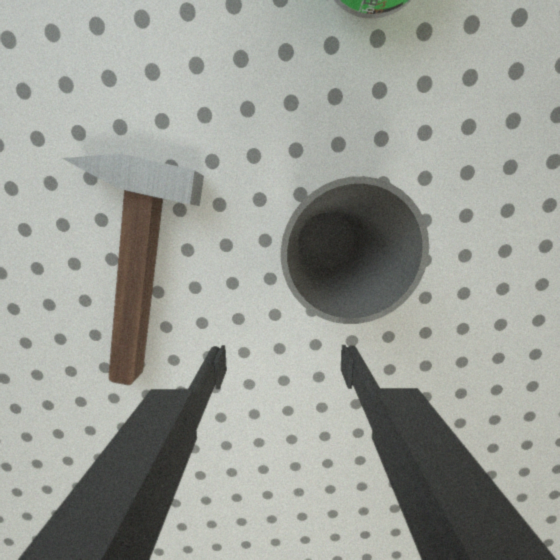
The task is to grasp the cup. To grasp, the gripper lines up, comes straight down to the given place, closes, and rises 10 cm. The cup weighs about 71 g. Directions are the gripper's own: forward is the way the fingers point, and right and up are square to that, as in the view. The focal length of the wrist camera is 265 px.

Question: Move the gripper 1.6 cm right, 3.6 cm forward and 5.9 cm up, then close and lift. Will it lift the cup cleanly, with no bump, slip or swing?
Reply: Yes.

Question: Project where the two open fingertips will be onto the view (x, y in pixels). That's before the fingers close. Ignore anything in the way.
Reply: (257, 245) and (357, 244)
